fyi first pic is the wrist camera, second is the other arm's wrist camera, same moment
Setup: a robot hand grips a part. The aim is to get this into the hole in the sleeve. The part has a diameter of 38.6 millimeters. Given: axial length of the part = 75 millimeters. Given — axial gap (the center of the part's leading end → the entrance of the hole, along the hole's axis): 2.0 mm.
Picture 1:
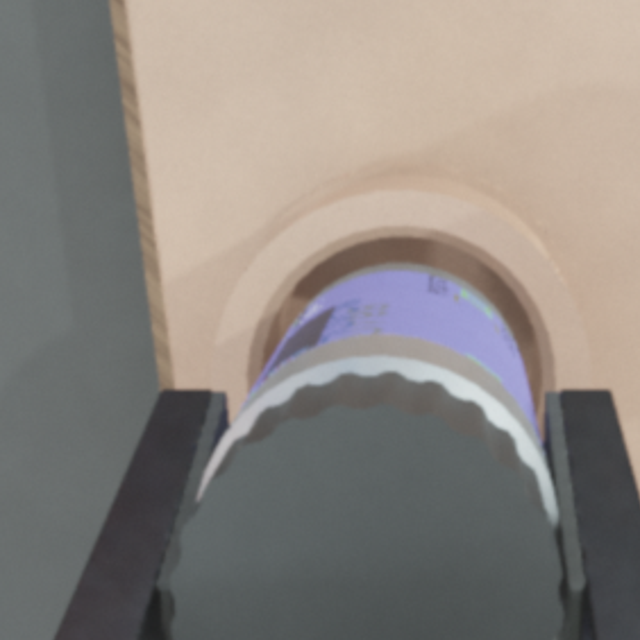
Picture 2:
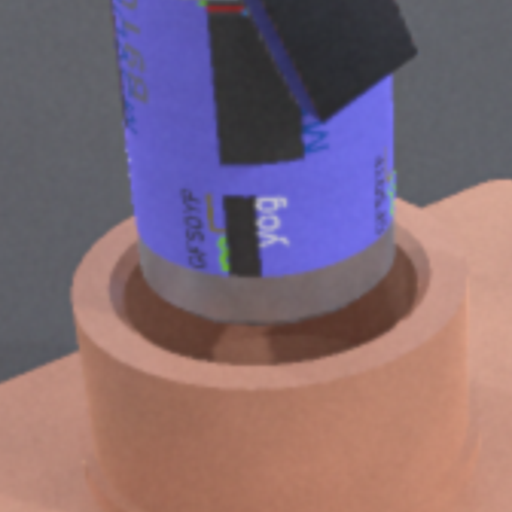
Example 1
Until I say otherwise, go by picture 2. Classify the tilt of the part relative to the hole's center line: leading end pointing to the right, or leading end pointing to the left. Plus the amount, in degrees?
0 degrees
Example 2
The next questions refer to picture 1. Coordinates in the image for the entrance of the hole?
(401, 379)
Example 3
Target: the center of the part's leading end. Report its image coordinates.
(400, 383)
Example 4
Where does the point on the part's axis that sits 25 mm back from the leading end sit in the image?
(393, 432)
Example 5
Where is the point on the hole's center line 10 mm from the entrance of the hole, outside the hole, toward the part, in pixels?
(398, 397)
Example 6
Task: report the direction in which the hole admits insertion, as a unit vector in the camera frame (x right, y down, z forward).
[0.00, 0.01, 1.00]
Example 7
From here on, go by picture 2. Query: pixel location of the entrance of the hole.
(269, 274)
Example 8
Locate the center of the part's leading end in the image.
(268, 263)
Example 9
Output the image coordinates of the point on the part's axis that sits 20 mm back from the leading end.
(260, 146)
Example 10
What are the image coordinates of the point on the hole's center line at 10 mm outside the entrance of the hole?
(265, 217)
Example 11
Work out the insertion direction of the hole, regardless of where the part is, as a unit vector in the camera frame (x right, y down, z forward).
[0.05, 0.84, 0.55]
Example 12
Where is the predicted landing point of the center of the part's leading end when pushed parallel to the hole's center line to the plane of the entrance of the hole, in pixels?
(269, 274)
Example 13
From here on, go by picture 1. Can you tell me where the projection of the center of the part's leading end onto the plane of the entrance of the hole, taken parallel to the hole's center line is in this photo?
(401, 379)
